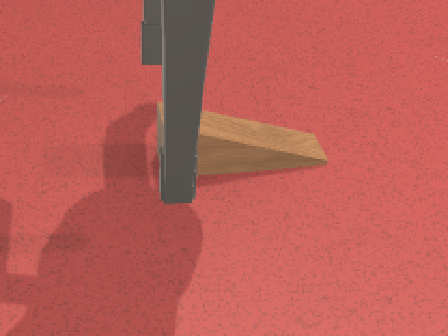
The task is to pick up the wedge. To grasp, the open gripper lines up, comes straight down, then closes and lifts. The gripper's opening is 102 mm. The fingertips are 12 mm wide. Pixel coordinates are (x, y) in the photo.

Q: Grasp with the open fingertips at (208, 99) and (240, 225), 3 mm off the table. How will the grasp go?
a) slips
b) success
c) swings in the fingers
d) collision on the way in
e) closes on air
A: b
